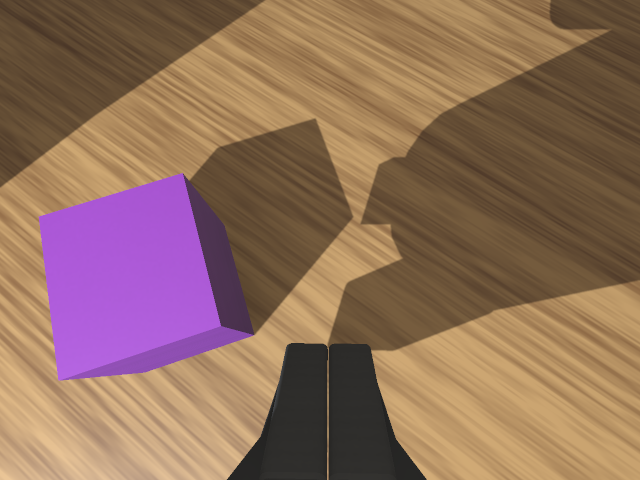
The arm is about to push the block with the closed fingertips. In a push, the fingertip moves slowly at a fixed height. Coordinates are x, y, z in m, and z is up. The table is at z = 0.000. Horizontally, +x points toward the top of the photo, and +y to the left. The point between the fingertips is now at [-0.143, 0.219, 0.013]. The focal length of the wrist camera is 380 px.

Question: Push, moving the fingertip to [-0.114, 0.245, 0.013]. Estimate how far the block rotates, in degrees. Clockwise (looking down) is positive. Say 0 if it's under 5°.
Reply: -34

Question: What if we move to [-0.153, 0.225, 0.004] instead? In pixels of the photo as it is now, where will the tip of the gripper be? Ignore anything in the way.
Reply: [304, 415]

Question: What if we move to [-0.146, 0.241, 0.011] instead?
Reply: [229, 385]

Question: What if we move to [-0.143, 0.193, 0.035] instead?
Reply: [491, 373]

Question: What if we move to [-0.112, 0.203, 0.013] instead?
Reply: [396, 231]

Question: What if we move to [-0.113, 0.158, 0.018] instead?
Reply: [605, 228]
